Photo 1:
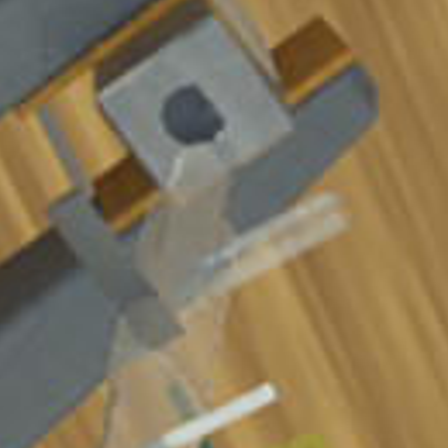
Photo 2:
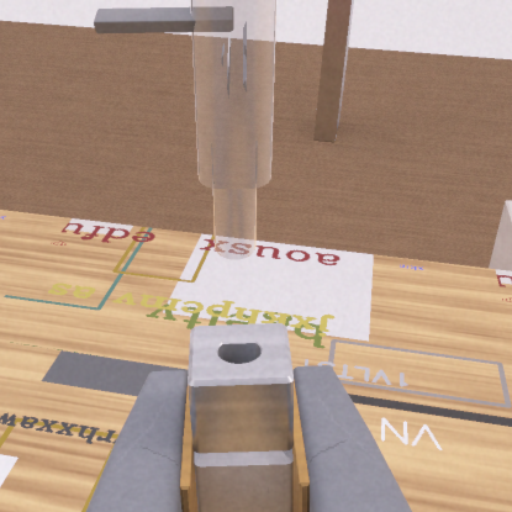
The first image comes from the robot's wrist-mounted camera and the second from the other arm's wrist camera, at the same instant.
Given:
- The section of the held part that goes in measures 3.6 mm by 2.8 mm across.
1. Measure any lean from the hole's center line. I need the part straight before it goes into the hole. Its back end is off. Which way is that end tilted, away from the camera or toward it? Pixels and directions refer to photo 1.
Away from the camera.
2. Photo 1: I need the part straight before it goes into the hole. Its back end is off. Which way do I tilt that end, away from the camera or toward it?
Toward the camera.
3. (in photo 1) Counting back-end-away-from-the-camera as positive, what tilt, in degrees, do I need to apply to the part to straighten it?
-6 degrees
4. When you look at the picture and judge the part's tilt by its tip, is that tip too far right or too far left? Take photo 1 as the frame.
The tip is too far right.
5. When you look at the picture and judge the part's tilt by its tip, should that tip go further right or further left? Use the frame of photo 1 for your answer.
The tip should go further left.
